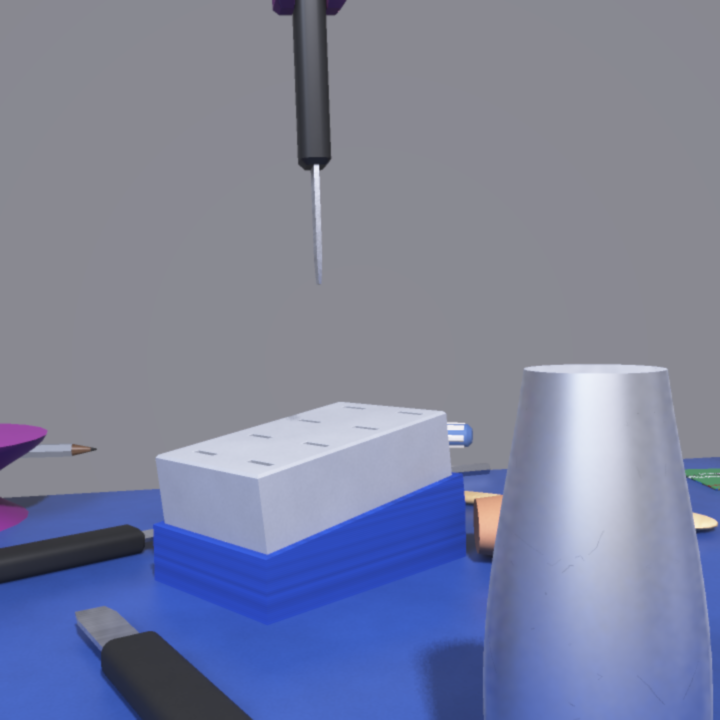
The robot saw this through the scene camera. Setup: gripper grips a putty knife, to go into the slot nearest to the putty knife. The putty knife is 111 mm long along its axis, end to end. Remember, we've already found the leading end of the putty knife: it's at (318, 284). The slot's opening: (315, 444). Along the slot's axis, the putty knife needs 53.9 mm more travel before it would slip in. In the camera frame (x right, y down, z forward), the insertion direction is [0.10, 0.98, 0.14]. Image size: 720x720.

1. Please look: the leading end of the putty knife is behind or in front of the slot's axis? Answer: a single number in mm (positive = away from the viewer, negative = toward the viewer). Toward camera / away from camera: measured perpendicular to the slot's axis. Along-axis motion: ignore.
-2.1
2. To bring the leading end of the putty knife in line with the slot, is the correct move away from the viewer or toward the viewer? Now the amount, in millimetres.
2.1 mm away
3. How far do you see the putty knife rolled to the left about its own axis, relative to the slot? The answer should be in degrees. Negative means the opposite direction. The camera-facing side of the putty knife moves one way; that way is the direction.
37
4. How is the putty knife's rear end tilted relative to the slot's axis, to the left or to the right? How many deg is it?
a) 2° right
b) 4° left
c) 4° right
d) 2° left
c
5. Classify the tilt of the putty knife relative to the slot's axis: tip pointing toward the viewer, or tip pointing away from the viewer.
toward
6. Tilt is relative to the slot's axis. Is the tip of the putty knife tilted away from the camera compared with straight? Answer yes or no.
no
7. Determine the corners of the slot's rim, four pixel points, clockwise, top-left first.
(301, 443), (306, 441), (331, 444), (325, 446)
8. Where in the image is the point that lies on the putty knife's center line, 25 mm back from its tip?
(316, 207)
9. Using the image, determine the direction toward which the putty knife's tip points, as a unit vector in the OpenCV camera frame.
[0.03, 1.00, 0.07]
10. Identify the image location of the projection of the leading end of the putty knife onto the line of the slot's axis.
(297, 286)
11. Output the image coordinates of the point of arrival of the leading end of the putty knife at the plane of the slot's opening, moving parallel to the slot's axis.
(336, 442)
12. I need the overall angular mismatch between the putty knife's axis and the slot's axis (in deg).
6
